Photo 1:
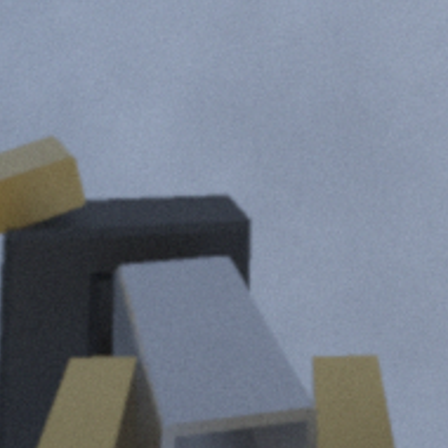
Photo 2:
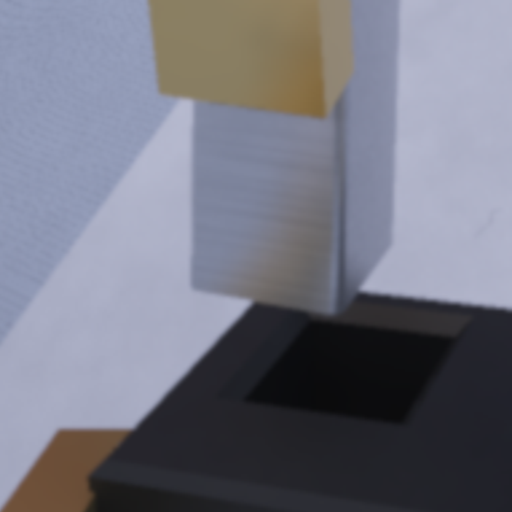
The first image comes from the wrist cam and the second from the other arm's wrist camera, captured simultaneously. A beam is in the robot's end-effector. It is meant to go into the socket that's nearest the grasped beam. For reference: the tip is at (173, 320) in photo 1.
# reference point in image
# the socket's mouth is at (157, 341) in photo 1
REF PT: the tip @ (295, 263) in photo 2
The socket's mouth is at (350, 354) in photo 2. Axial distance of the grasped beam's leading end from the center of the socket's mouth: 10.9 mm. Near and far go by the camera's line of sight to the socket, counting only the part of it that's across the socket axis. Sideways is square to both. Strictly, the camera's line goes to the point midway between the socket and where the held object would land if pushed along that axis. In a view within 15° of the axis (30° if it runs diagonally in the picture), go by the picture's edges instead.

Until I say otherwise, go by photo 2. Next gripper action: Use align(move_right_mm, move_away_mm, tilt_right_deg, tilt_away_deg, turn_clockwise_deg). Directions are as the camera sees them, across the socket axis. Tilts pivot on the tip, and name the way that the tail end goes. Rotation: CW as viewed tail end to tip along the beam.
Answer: align(6.3, -3.8, -4, 2, 2)
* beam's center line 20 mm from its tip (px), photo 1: (195, 378)
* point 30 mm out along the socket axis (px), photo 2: (340, 123)
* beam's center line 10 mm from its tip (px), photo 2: (297, 188)
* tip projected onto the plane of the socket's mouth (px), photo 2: (299, 345)
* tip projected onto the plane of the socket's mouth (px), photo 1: (163, 298)
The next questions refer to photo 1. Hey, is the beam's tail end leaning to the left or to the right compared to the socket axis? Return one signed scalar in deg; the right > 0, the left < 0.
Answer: -2
